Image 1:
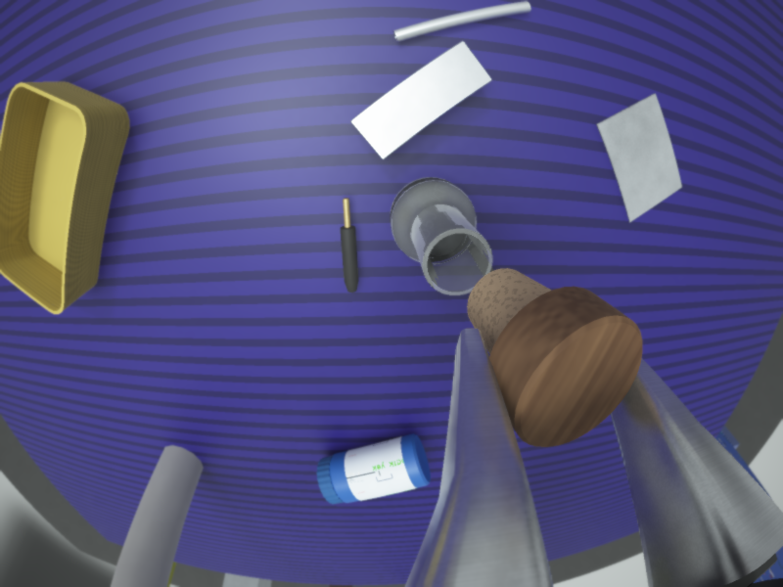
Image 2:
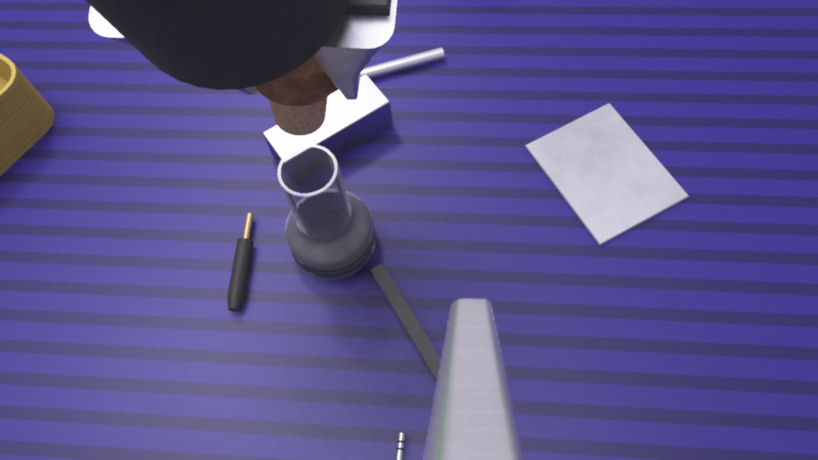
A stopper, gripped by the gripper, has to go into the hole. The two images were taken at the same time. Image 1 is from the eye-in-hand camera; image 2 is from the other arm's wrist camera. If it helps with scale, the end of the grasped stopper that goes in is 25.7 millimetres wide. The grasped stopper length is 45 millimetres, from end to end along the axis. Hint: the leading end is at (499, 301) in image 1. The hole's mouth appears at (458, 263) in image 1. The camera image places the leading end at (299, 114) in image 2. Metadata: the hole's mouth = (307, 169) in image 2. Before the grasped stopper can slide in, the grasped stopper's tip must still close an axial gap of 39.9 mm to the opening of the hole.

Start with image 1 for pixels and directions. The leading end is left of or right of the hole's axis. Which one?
right
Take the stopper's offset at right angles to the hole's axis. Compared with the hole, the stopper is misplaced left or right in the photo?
Right
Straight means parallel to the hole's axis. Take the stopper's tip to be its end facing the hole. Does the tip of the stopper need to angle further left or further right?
Further right
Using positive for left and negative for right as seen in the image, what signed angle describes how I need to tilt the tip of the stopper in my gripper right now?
-8.7°
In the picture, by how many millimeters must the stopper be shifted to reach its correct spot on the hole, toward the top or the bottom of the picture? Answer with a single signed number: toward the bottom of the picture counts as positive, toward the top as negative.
+3.3 mm
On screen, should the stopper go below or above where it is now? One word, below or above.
below
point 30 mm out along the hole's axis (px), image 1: (477, 296)
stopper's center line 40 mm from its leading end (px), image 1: (574, 377)
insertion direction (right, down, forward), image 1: [-0.05, -0.44, 0.89]
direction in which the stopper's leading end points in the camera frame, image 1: [-0.20, -0.42, 0.89]
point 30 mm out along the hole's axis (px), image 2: (294, 134)
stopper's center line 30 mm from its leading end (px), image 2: (296, 68)
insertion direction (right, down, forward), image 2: [0.06, 0.45, 0.89]
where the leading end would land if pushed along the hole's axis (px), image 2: (316, 164)
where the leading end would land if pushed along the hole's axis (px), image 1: (468, 256)
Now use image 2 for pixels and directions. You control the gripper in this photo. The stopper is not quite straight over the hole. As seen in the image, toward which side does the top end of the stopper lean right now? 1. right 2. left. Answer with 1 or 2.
1
